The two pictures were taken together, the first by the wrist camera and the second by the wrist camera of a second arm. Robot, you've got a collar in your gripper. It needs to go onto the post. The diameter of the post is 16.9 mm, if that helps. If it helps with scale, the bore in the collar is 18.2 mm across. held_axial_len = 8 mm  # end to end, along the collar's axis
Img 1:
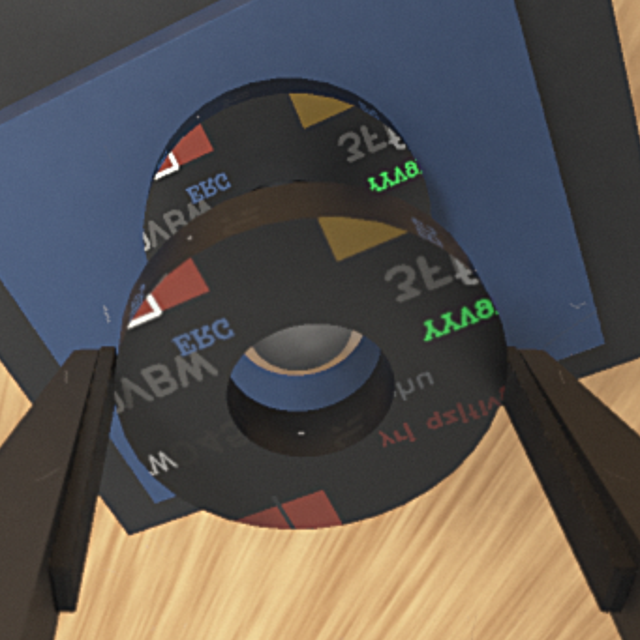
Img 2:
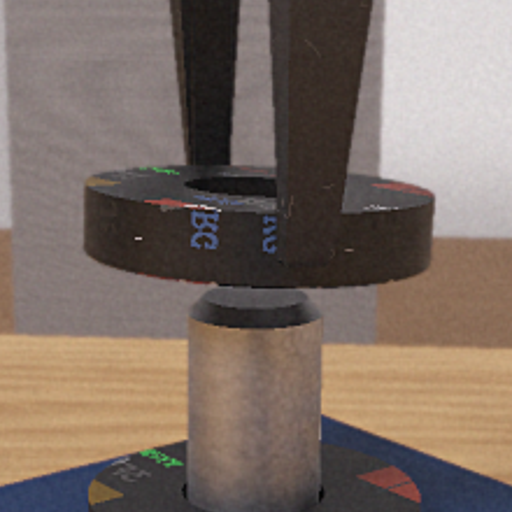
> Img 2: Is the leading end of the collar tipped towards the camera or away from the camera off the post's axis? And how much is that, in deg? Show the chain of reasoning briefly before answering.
If it were straight, the collar would be seen about 78° from end-on
It's seen about 80° from end-on
Its tail end leans 80 - 78 = 2° away from the camera, so its leading end points towards the camera
So: towards, 2°
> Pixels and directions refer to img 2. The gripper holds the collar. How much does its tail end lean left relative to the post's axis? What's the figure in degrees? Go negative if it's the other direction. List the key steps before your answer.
Leading end at [255, 254]
10 mm back along its center line: [259, 172]
If it were straight, that would be at [256, 173]
The difference has a component of 3.1 px right
At about 8.32 px/mm, that's 3.1 / 8.32 = 0.4 mm
Its tail end leans asin(0.4 / 10) = 2° that way, so its leading end points left
So: -2
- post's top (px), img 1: [299, 327]
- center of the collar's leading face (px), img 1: [302, 350]
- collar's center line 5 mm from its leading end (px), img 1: [307, 375]
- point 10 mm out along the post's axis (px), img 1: [306, 373]
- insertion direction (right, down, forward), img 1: [0.00, -0.54, 0.84]
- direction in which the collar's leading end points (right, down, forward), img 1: [-0.03, -0.58, 0.82]
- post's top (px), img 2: [255, 295]
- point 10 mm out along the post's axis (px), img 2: [255, 215]
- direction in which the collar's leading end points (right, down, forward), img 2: [-0.03, 0.97, 0.24]
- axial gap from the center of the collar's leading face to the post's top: 5.2 mm
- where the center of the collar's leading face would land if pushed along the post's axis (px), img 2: [255, 295]
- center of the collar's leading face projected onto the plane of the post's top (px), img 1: [299, 327]
